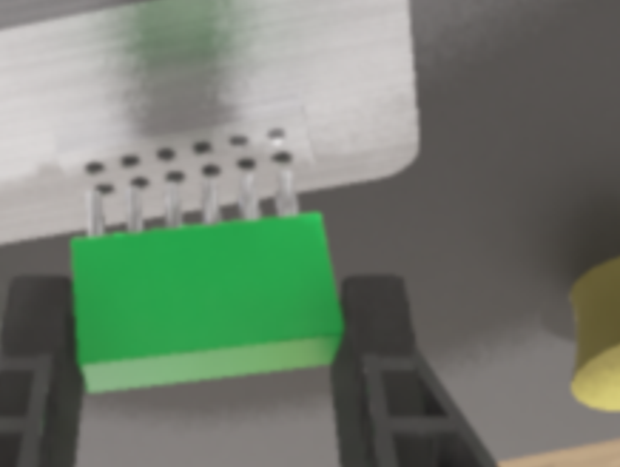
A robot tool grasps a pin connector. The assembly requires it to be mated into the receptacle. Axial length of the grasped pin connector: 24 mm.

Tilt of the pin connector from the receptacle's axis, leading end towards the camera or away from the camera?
Towards
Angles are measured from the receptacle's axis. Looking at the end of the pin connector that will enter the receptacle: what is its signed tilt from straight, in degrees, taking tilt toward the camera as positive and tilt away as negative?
9°
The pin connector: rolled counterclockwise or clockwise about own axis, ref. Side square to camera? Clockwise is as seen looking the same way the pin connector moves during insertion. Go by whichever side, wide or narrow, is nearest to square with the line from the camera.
Clockwise
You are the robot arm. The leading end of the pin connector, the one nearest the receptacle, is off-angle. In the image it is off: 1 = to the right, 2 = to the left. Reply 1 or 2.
2
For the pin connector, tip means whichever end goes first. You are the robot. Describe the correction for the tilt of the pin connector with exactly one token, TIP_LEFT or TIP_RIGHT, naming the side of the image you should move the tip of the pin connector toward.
TIP_RIGHT
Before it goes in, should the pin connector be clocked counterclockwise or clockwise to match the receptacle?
counterclockwise
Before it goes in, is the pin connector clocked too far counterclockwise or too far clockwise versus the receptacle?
clockwise
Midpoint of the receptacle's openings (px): [188, 163]
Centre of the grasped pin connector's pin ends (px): [189, 193]
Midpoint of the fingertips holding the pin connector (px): [207, 324]
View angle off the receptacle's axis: 52 degrees
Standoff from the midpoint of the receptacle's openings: 5.0 mm
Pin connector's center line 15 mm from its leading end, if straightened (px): [195, 289]
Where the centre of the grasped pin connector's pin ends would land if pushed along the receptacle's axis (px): [187, 163]
